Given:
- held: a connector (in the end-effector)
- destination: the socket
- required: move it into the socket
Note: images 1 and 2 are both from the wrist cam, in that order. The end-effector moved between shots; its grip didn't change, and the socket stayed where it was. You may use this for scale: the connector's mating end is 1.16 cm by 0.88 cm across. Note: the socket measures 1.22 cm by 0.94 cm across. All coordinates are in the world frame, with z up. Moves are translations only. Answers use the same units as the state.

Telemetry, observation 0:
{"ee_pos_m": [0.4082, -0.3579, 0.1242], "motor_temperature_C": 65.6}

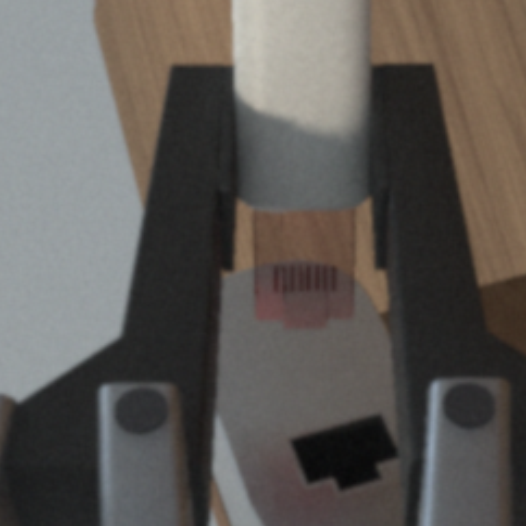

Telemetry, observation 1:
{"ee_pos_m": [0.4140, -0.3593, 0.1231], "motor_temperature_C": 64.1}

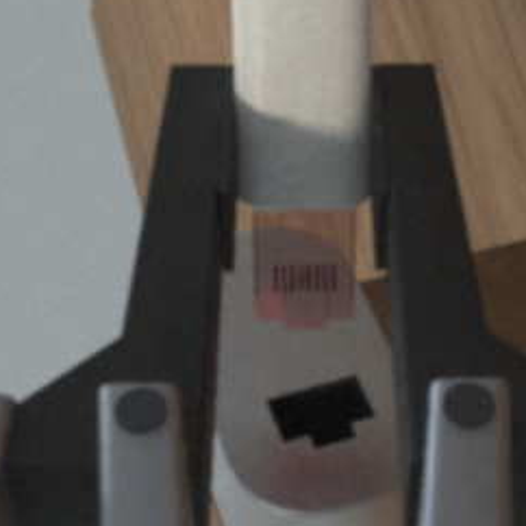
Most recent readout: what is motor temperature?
64.1 C
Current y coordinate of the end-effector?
-0.3593
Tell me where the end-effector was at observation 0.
[0.4082, -0.3579, 0.1242]
